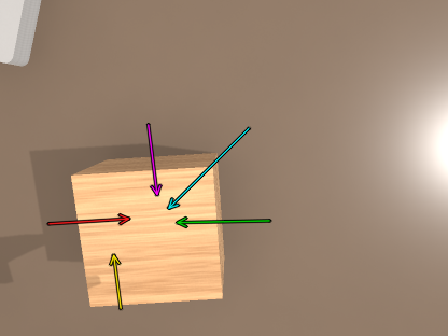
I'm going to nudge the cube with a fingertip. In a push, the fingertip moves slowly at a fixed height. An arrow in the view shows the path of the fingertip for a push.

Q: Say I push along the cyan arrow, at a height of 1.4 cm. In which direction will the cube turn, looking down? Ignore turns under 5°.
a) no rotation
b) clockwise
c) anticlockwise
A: c
